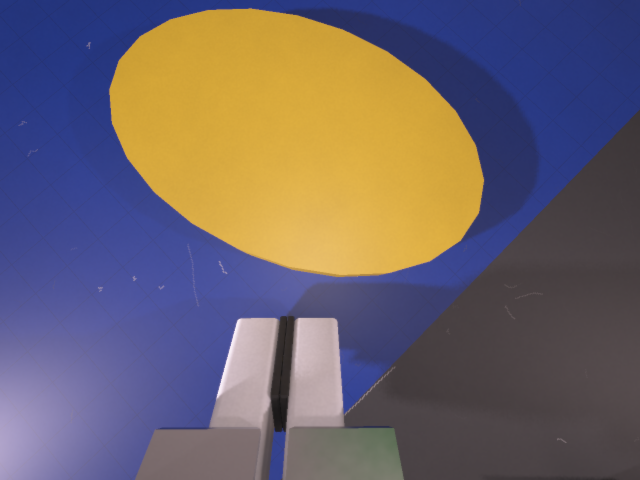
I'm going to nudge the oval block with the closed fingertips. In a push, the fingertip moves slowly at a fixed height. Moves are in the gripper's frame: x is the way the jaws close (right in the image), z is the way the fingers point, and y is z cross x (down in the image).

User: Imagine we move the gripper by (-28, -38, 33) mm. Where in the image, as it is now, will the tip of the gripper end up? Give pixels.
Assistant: (210, 188)

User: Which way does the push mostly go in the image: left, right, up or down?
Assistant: up

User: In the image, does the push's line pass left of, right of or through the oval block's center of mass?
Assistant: Left of it

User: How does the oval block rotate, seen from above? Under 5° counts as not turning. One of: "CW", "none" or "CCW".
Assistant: CW
